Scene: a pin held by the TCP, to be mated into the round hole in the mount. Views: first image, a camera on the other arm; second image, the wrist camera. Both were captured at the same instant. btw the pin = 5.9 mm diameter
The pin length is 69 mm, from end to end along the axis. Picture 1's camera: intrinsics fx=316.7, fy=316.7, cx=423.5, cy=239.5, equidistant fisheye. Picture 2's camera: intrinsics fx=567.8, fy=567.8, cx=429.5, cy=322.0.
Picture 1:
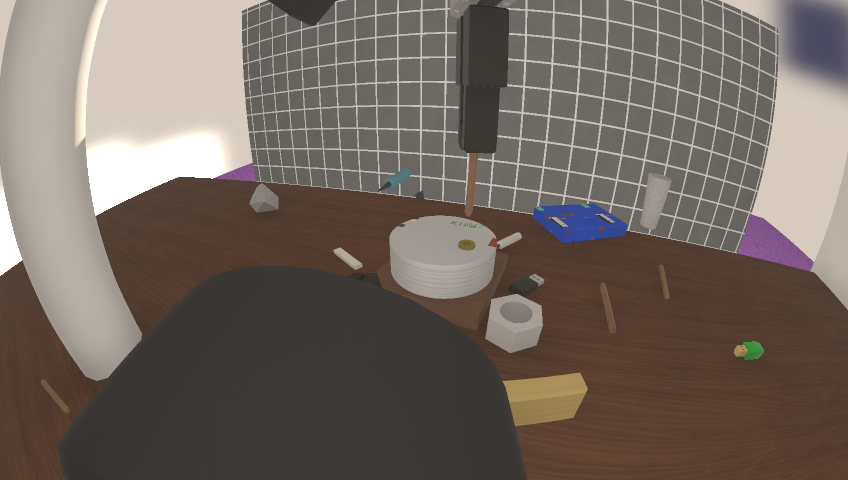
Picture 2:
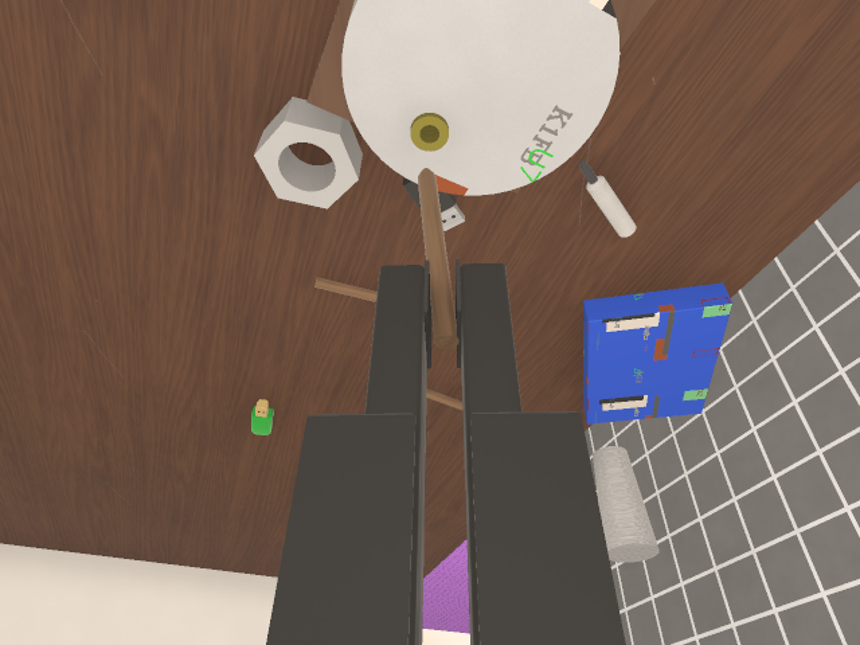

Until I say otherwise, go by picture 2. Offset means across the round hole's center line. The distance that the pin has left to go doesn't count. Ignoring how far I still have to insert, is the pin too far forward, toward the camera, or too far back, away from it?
It's too far forward.
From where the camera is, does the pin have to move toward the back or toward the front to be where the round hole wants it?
back
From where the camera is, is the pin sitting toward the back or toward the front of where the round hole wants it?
front
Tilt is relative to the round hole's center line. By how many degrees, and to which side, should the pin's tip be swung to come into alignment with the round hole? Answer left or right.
5.2 degrees, right
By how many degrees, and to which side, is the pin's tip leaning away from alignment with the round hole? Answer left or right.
5.2 degrees, left
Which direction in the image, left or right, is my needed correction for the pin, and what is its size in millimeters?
Right, 0.9 mm
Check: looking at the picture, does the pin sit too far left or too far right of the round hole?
Too far left
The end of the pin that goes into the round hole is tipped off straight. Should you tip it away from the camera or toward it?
away
